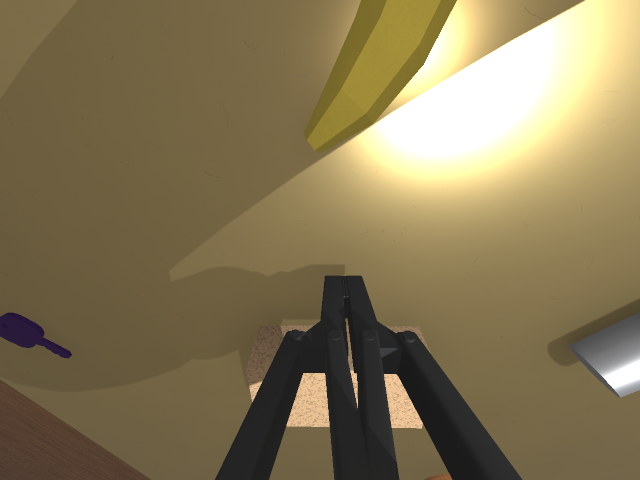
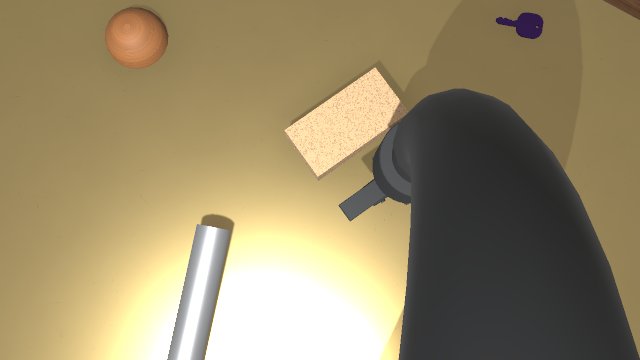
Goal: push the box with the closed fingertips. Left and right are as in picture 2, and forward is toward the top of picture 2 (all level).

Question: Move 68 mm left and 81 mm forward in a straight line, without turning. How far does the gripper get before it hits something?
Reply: About 39 mm
